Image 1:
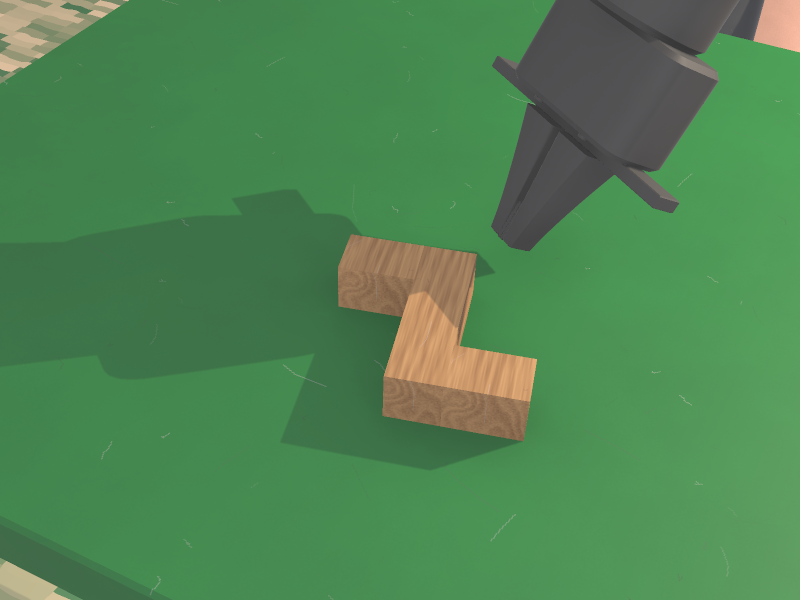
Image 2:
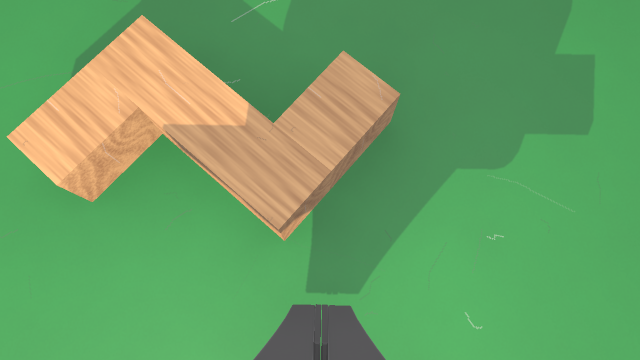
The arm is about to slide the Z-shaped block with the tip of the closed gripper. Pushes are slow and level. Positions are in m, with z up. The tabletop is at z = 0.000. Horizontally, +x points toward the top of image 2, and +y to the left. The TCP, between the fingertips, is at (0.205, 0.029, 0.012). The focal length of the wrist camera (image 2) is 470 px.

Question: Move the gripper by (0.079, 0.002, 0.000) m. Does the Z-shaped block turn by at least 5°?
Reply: Yes
